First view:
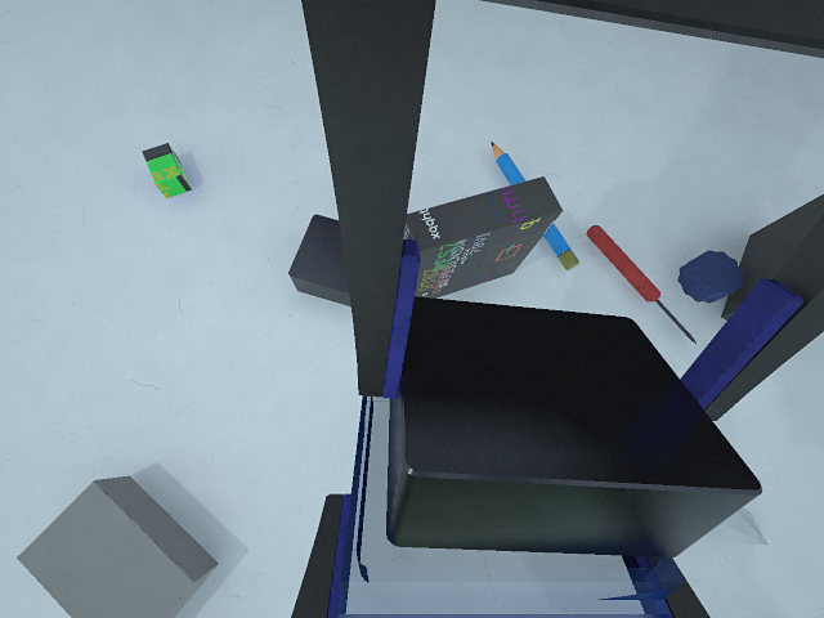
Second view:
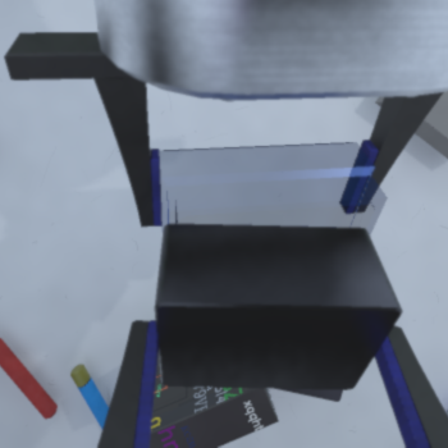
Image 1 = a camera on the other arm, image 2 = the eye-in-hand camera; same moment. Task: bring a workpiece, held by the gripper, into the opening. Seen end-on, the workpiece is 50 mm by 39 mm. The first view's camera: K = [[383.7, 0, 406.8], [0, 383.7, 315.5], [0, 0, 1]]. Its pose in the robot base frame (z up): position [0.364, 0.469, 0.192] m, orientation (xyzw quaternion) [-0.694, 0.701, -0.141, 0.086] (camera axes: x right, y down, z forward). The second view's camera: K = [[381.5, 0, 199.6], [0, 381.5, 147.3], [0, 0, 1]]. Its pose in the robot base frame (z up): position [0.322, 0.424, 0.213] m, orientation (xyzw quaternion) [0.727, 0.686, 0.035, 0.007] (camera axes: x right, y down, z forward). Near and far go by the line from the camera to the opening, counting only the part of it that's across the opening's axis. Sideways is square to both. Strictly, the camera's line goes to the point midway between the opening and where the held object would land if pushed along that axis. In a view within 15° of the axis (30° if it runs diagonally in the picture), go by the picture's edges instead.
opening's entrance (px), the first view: [489, 457]
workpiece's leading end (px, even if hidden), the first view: [511, 447]
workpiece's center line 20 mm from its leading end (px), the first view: [545, 379]
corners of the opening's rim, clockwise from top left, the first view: [372, 383], [579, 383], [665, 567], [354, 567]
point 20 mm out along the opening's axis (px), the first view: [504, 392]
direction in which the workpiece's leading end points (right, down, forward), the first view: [-0.13, 0.79, 0.60]
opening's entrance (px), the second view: [268, 260]
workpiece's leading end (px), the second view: [257, 272]
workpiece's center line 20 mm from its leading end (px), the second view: [266, 347]
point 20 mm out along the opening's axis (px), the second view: [290, 330]
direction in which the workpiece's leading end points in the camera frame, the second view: [0.01, -0.60, 0.80]
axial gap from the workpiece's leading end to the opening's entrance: 3.3 mm
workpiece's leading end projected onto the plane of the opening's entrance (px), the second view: [254, 262]
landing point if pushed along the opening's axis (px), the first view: [509, 456]

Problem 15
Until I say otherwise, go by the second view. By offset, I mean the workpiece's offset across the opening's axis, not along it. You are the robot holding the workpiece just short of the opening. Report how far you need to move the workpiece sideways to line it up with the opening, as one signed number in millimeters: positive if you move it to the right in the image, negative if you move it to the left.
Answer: +4.0 mm

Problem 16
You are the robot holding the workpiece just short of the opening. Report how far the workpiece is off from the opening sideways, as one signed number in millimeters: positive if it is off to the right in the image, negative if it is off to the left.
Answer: -4.0 mm

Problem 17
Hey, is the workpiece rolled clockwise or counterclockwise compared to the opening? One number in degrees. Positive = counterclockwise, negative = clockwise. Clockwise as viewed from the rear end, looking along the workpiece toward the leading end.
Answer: 1

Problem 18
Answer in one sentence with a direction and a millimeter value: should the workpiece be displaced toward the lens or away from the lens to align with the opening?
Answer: It should be displaced 1.1 mm away from the lens.

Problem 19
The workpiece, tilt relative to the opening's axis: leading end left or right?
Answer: right

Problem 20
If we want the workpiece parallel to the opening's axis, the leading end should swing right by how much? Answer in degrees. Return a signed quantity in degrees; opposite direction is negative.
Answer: -7

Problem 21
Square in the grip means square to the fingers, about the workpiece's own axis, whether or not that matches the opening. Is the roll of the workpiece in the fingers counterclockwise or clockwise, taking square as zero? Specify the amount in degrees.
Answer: 0 degrees

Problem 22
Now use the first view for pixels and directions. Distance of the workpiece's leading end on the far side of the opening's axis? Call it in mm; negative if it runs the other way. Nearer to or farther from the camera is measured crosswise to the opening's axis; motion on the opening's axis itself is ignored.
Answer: 1.7

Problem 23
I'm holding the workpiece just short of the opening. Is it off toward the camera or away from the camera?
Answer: It's off away from the camera.
